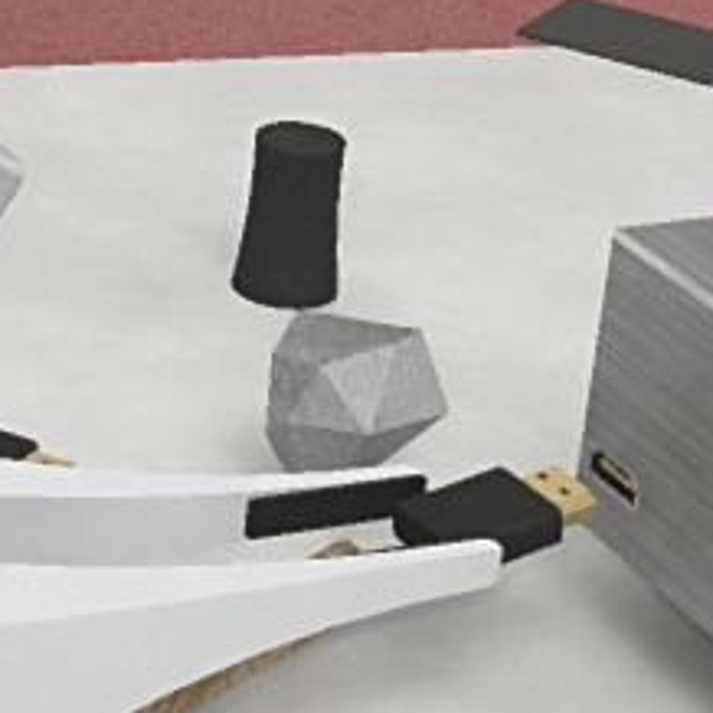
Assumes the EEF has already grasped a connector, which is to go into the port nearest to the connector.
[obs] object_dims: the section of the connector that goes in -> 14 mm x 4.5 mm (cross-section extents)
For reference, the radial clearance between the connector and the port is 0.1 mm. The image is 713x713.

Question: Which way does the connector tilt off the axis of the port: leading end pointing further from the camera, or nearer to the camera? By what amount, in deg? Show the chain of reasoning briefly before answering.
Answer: If it were straight, the connector would be seen about 58° from end-on
It's seen about 58° from end-on
Its rear end leans 58 - 58 = 0°
Answer: 0°

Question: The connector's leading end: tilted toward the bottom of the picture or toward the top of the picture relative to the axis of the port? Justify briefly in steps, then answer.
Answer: Leading end at x=572, y=487
30 mm back along its center line: x=432, y=540
If it were straight, that would be at x=424, y=511
The difference has a component of 29.9 px toward the bottom of the picture
At about 5.91 px/mm, that's 29.9 / 5.91 = 5.1 mm
Its rear end leans asin(5.1 / 30) = 10° that way, so its leading end points toward the top of the picture
Answer: up

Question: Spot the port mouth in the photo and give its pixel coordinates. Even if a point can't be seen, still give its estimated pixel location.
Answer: x=613, y=475

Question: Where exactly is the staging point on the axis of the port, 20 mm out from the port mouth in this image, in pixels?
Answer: x=517, y=491

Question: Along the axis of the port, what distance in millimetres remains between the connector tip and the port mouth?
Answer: 8.4 mm

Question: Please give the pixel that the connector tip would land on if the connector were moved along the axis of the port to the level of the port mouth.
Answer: x=612, y=481
